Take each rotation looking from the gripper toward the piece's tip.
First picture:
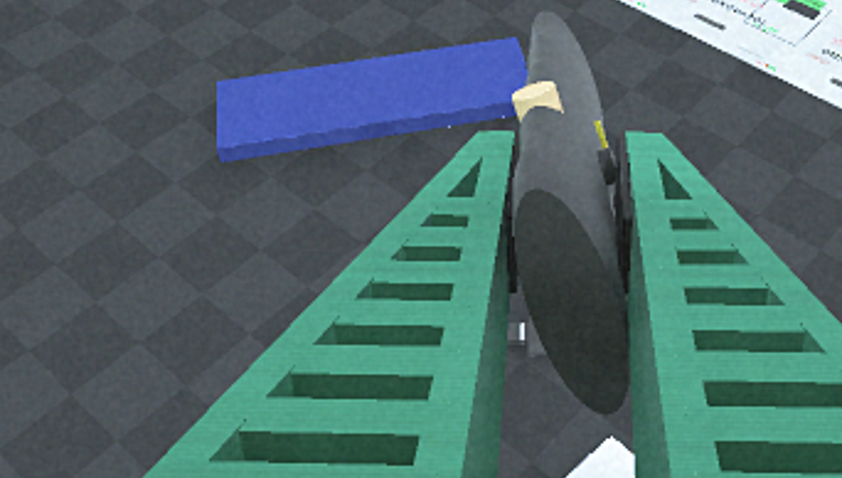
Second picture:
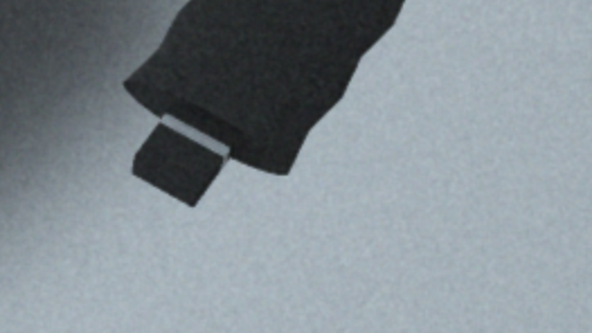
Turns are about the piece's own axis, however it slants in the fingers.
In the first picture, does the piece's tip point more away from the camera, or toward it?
Away
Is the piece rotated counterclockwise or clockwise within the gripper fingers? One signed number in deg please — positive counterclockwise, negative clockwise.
18
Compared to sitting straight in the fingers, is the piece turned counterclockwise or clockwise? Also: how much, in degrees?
18° counterclockwise
